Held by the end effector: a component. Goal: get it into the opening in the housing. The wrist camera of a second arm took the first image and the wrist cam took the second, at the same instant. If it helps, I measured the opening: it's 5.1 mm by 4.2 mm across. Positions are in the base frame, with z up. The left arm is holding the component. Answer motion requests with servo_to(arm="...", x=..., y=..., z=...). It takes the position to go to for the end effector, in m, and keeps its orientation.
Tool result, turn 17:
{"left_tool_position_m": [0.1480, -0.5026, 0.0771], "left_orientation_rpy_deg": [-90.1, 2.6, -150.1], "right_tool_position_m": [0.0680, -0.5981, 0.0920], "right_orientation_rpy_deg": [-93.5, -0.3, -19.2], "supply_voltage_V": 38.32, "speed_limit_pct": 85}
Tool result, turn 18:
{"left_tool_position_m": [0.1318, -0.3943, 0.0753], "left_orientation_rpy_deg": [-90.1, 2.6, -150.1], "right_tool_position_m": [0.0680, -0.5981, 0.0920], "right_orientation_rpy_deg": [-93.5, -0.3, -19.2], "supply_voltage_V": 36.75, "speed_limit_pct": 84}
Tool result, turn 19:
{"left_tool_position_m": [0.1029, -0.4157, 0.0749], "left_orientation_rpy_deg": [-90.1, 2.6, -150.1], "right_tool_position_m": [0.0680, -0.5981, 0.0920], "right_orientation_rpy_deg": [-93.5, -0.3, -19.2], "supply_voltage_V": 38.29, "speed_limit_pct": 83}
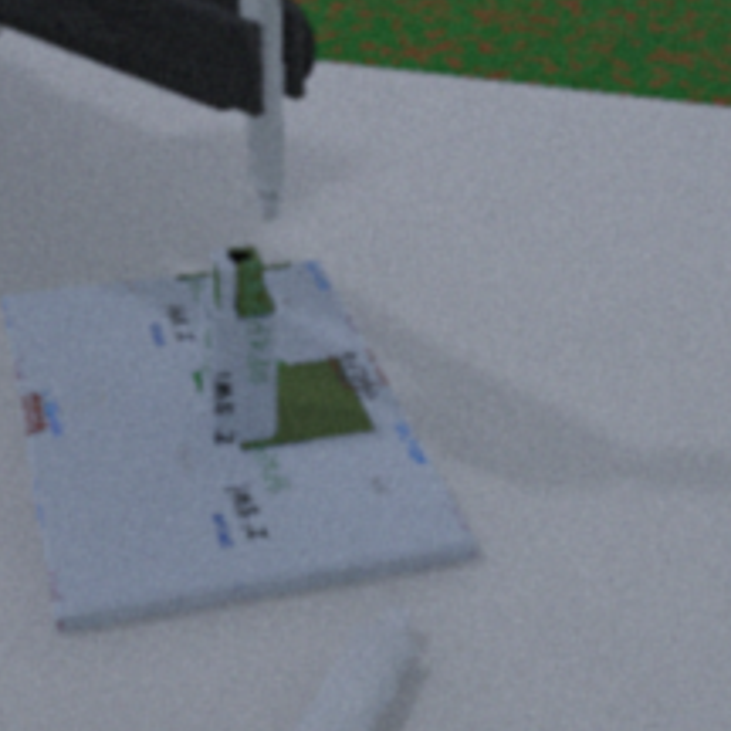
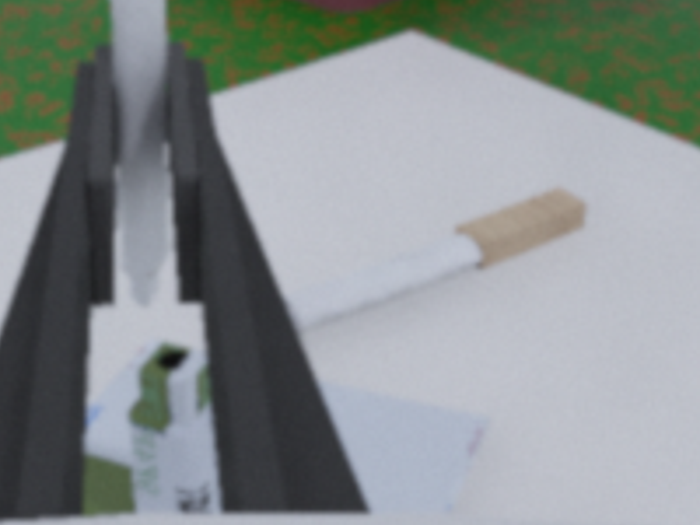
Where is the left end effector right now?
[0.1029, -0.4157, 0.0749]
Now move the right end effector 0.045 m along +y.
servo_to(arm="right", x=0.0680, y=-0.5531, z=0.0920)
